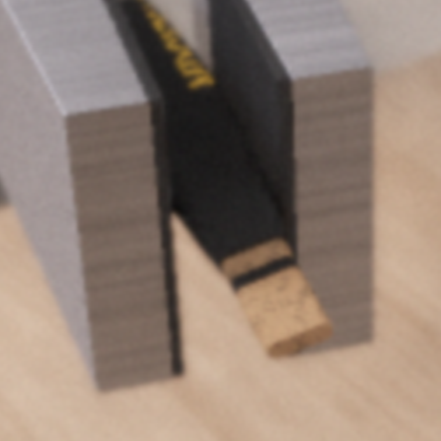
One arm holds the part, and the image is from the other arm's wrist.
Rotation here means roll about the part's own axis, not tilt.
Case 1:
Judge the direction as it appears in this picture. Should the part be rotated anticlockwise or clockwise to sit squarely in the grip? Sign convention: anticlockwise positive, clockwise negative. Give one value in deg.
-13.1
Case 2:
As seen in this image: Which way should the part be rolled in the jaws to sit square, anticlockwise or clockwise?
Clockwise
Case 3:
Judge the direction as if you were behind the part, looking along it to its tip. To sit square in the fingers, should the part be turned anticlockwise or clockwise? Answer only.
Anticlockwise
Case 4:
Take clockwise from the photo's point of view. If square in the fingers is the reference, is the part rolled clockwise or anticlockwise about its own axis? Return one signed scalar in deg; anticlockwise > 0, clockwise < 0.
13.1
